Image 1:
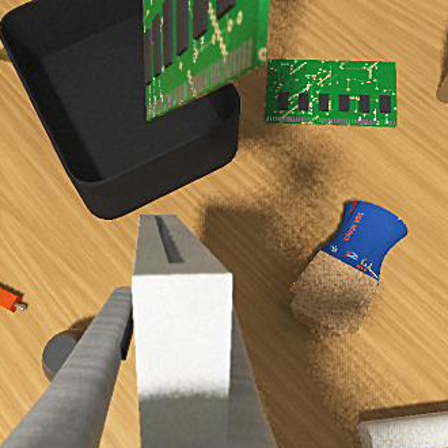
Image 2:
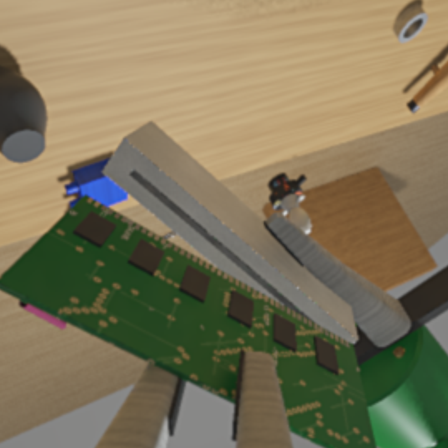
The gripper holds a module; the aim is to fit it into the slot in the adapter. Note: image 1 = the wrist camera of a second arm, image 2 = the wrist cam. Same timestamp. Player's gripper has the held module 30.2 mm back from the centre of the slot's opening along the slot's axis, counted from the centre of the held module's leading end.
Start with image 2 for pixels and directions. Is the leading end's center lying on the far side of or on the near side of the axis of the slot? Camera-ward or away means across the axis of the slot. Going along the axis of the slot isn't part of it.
Near side
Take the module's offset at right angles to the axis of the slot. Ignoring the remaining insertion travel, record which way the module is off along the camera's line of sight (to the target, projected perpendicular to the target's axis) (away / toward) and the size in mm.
Toward, 7.1 mm
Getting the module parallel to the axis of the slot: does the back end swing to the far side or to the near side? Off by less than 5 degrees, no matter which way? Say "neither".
neither
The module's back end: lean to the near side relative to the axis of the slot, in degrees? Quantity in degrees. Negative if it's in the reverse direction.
-1
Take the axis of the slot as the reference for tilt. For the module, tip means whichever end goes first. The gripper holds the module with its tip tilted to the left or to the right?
The tip is tilted to the left.
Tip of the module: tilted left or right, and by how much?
Left by 2°
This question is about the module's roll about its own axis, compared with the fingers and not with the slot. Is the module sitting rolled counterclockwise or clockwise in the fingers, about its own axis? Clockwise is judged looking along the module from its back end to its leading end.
Clockwise
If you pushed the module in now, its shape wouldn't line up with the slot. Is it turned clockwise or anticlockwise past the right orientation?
It's turned anticlockwise past it.
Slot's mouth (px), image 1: [163, 230]
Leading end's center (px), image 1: [182, 104]
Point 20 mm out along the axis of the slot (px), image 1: [161, 147]
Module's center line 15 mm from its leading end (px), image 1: [182, 32]
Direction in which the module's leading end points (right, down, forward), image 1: [0.00, 0.93, 0.38]
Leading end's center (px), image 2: [228, 276]
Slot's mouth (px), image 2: [237, 261]
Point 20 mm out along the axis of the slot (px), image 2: [231, 285]
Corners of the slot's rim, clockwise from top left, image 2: [136, 170], [328, 333], [323, 338], [131, 177]
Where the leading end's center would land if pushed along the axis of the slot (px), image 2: [238, 241]
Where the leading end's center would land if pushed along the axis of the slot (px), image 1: [183, 227]
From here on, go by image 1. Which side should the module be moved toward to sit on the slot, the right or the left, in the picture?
left
